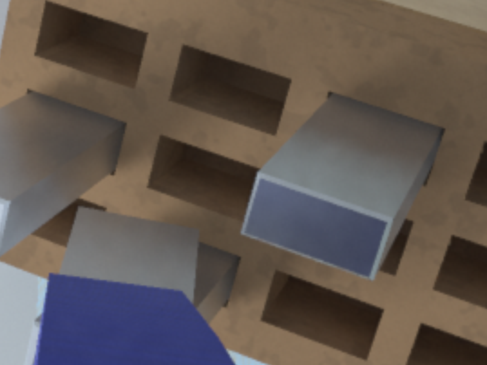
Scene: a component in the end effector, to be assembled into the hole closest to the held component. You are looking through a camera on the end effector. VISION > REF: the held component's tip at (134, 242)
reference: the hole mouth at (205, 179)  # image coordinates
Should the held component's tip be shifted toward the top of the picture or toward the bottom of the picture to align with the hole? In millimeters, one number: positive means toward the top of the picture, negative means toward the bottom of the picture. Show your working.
Tip at (134, 242), hole at (205, 179)
Gap along the axis ≈ 23.4 mm
Pushed straight in, it lands at (195, 185)
Its miss has a component of 7.6 px toward the bottom of the picture
Scale that way ≈ 7.18 px/mm
Offset = 7.6 / 7.18 = 1.1 mm
Answer: 1.1
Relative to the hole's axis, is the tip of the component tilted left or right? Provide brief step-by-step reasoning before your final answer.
Tip at (134, 242)
10 mm back along its center line: (126, 283)
If it were straight, that would be at (102, 272)
The difference has a component of 22.8 px right
At about 8.62 px/mm, that's 22.8 / 8.62 = 2.6 mm
Its rear end leans asin(2.6 / 10) = 15° that way, so its tip points left
Answer: left
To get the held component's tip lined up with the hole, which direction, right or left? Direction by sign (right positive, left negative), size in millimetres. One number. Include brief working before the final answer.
Tip at (134, 242), hole at (205, 179)
Gap along the axis ≈ 23.4 mm
Pushed straight in, it lands at (195, 185)
Its miss has a component of 9.5 px left
Scale that way ≈ 7.25 px/mm
Offset = 9.5 / 7.25 = 1.3 mm
Answer: 1.3
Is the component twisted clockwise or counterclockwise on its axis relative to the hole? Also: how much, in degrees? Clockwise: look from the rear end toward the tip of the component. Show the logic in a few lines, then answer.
Across its tip, its midline runs from (78, 232) to (190, 253)
Matched to the hole, that would run from (78, 229) to (189, 255)
So it's rolled about 3° counterclockwise
Answer: 3 deg counterclockwise
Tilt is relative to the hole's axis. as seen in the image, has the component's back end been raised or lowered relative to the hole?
it's been lowered.
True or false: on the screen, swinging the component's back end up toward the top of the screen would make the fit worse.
False
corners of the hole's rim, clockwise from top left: (160, 134), (266, 170), (250, 224), (146, 187)
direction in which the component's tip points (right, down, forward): [0.10, -0.40, 0.91]
